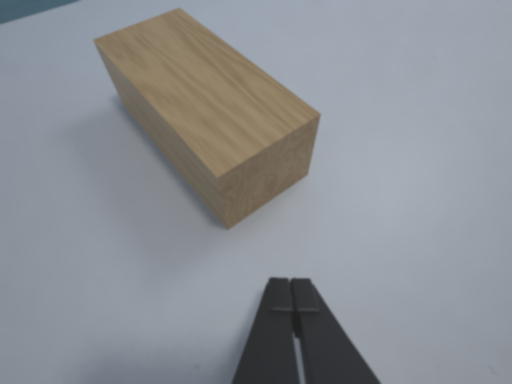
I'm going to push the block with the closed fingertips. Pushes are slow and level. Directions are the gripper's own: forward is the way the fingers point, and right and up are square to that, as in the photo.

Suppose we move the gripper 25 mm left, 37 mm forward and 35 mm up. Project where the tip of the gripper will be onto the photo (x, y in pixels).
[232, 175]

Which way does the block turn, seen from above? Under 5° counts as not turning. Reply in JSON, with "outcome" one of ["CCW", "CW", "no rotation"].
{"outcome": "no rotation"}
